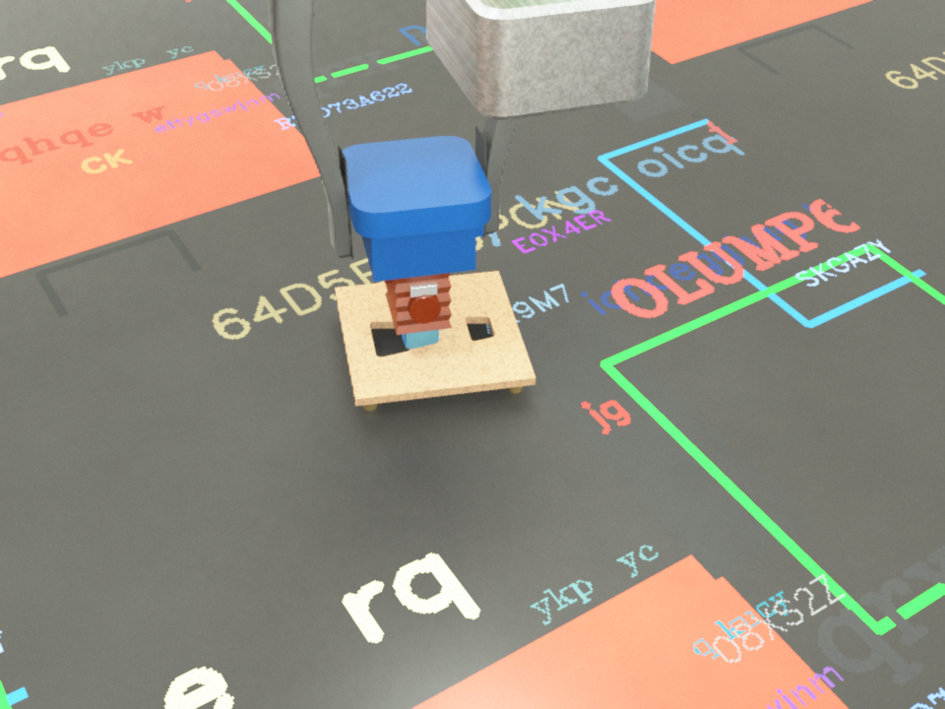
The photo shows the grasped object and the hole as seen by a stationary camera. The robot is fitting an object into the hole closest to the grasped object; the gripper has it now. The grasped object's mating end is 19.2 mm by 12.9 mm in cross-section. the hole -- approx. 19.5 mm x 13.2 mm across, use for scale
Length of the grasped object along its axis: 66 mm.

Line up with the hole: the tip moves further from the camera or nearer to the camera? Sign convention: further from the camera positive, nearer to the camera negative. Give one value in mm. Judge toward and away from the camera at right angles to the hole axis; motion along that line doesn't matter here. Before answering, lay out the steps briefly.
Tip at (418, 332), hole at (390, 337)
Gap along the axis ≈ 2.1 mm
Pushed straight in, it lands at (418, 337)
Its miss has a component of 0.4 px further from the camera
Scale that way ≈ 1.84 px/mm
Offset = 0.4 / 1.84 = 0.2 mm
Answer: -0.2
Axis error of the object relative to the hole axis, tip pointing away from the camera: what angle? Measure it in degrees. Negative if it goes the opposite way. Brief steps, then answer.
If it were straight, the object would be seen about 48° from end-on
It's seen about 54° from end-on
Its top leans 54 - 48 = 6° further from the camera, so its tip points nearer to the camera
Answer: -6
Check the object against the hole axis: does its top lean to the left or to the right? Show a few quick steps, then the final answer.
Tip at (418, 332)
50 mm back along its center line: (415, 214)
If it were straight, that would be at (419, 222)
The difference has a component of 4.4 px to the left
At about 2.96 px/mm, that's 4.4 / 2.96 = 1.5 mm
Its top leans asin(1.5 / 50) = 2° that way, so its tip points to the right
Answer: Left
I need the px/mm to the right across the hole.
2.7
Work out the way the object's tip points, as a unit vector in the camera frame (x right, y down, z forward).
[0.00, 0.79, 0.61]
